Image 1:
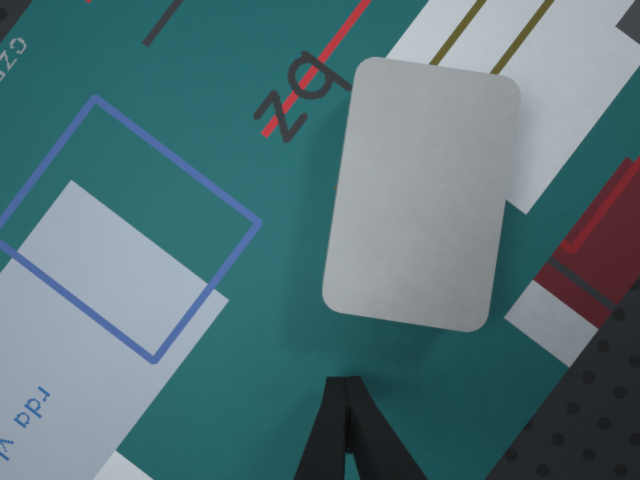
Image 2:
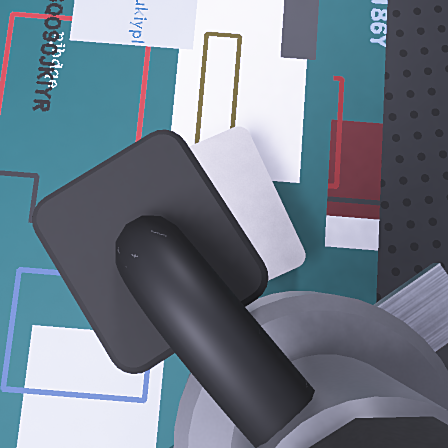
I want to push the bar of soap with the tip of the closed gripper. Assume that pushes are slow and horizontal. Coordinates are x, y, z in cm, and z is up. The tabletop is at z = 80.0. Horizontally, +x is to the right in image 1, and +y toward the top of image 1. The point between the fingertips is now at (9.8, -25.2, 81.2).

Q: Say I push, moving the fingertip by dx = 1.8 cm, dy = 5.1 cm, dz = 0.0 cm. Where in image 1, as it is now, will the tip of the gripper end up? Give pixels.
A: (389, 262)

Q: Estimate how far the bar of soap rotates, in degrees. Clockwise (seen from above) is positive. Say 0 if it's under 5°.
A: 0

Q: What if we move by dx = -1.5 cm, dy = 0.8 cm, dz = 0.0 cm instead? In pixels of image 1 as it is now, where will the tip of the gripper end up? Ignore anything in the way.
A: (304, 375)

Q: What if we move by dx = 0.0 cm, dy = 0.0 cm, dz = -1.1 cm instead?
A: (342, 386)
